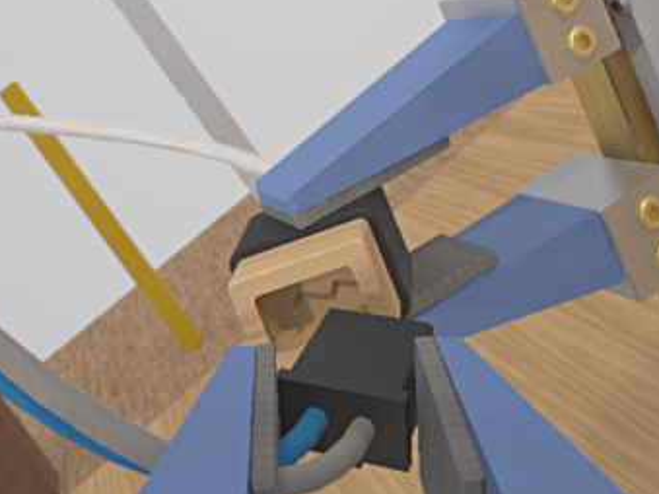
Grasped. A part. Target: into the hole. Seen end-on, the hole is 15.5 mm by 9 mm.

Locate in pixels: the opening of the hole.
(312,309)
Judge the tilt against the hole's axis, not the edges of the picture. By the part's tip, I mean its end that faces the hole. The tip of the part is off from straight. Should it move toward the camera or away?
away
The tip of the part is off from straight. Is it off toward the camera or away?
toward
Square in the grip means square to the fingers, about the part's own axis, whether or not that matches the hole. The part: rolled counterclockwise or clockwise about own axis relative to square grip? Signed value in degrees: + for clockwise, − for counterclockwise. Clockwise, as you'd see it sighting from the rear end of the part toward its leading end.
-2
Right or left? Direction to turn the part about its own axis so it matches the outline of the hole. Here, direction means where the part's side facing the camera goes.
Left
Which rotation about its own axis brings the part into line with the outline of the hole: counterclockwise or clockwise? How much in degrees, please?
Counterclockwise, 20 degrees
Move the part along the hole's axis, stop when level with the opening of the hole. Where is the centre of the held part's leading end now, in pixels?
(383,320)
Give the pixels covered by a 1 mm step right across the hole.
6.9
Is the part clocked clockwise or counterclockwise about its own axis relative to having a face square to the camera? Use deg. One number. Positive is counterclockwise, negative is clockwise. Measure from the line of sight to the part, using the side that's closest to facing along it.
27
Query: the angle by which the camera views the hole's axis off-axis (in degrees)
27 degrees
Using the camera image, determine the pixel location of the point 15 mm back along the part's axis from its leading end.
(346,410)
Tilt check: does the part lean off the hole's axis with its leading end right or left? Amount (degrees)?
Right, 13 degrees
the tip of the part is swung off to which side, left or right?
right
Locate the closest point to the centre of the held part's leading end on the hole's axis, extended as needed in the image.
(306,331)
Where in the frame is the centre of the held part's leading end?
(381,342)
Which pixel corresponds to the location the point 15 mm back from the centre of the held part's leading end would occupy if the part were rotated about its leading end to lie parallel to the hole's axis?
(375,404)
